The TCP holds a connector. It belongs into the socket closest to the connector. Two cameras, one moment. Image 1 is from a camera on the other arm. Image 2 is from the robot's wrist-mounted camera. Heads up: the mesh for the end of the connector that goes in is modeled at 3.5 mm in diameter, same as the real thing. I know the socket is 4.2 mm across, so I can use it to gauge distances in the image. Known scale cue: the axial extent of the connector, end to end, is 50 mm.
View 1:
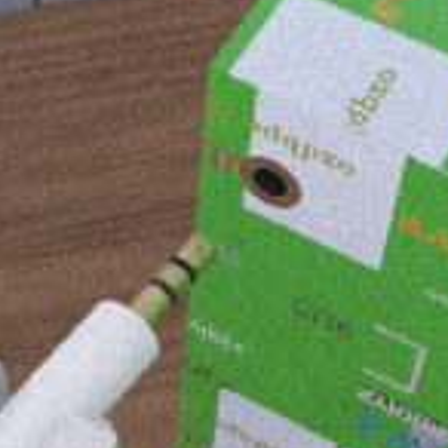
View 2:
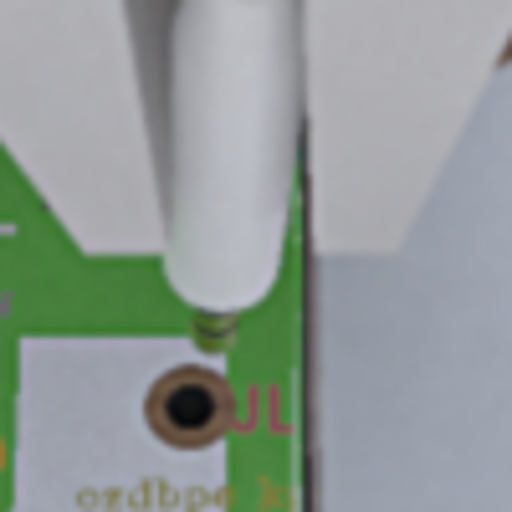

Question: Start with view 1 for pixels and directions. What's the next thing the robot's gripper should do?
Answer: Swing the connector's tail end 6° to the right, pivoting on its leading end. Shift the connector 1.8 mm to the right and 2.4 mm toward the viewer. Then slide it straight in.
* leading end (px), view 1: [206, 244]
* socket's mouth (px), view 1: [270, 182]
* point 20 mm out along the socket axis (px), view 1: [177, 315]
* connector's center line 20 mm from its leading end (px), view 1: [92, 369]
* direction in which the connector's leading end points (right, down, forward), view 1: [0.61, -0.66, 0.43]
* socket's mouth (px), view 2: [190, 407]
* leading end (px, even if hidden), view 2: [212, 337]
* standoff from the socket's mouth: 9.4 mm
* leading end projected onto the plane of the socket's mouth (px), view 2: [220, 386]
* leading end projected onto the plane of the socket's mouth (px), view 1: [249, 183]
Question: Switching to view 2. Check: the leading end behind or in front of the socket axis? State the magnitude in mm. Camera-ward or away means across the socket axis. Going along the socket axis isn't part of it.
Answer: 1.4 mm behind
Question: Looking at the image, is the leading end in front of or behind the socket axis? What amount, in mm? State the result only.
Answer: 1.4 mm behind
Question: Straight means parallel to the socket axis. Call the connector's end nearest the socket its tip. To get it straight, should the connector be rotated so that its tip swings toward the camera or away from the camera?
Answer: Toward the camera
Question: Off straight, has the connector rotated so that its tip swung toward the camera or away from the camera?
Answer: Away from the camera
